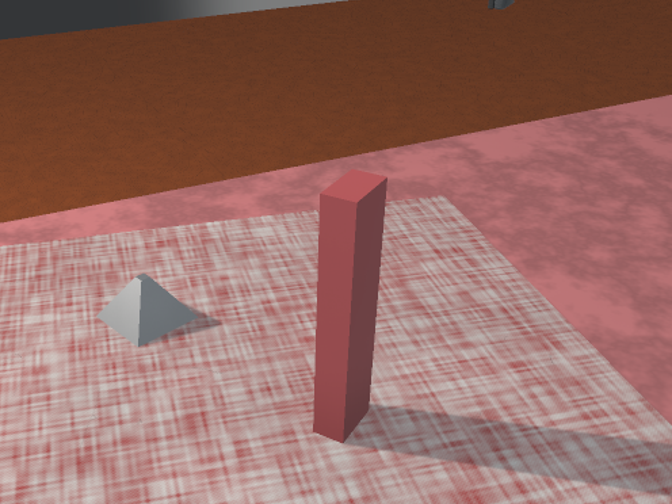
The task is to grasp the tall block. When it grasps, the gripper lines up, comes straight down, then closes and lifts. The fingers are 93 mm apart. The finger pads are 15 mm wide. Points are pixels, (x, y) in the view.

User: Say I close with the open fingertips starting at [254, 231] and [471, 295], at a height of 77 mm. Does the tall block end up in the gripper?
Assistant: Yes.
